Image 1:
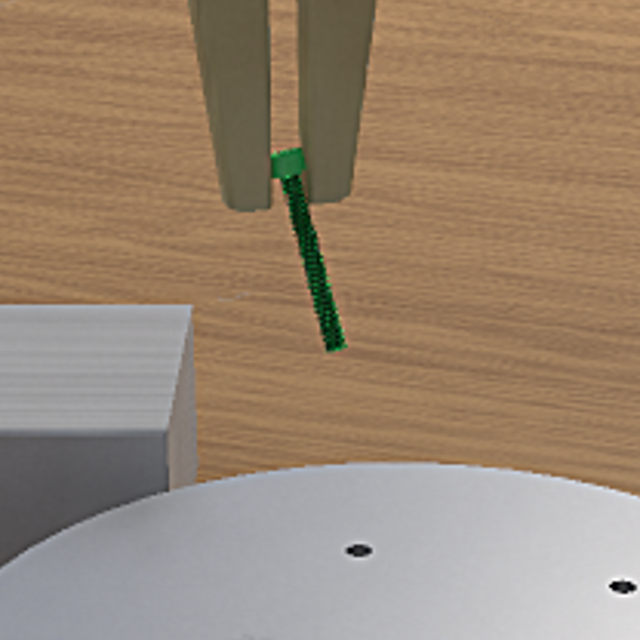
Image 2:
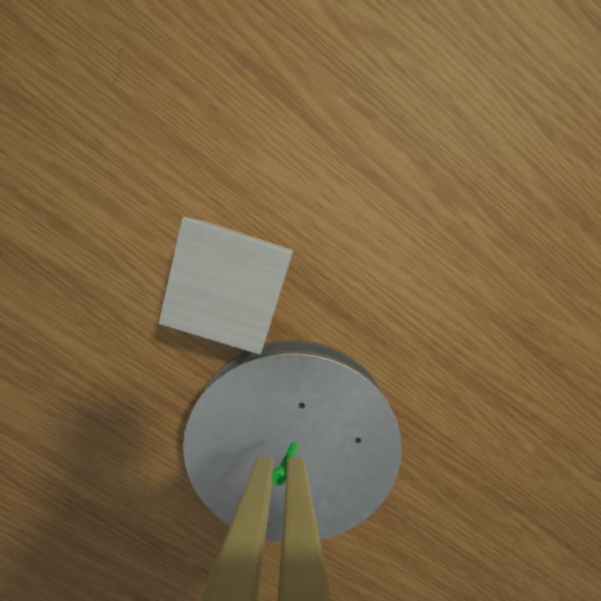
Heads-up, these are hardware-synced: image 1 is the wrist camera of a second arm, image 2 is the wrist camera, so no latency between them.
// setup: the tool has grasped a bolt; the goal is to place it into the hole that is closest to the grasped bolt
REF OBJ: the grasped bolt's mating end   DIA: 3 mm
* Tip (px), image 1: (336, 349)
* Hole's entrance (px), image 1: (358, 550)
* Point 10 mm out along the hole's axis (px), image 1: (358, 480)
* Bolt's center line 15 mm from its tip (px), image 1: (305, 234)
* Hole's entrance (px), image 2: (301, 405)
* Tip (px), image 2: (294, 445)
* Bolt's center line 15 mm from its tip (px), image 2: (285, 462)
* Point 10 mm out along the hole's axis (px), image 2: (301, 417)
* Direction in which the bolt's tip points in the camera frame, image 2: [0.17, 0.06, 0.98]
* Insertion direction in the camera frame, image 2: [0.00, -0.22, 0.97]
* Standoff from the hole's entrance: 28.5 mm
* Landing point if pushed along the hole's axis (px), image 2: (296, 405)
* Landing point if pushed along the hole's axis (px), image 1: (339, 553)
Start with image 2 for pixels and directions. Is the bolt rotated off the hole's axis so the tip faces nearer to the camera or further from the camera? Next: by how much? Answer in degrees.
16° further
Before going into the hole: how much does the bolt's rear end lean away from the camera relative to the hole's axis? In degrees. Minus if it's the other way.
-16
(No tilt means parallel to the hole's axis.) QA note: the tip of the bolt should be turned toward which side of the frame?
Left
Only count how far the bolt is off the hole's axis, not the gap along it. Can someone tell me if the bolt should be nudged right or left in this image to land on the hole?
It should be nudged right.
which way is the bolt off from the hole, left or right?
left
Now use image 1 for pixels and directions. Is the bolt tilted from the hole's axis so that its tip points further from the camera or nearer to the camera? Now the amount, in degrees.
13° nearer
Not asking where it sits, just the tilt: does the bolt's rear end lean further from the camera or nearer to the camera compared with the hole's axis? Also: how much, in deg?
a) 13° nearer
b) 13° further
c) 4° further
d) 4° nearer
b
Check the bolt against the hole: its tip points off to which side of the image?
Right
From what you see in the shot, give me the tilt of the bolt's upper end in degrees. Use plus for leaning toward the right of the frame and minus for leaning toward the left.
-14°
